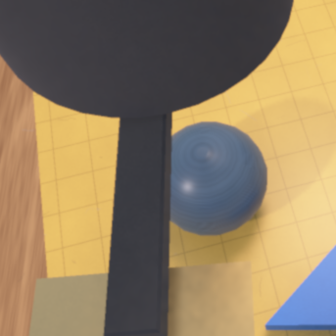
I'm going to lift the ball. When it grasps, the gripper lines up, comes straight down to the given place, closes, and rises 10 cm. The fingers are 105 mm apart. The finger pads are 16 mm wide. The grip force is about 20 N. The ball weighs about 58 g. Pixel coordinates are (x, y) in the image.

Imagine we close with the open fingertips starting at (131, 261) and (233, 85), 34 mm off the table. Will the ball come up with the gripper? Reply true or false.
true
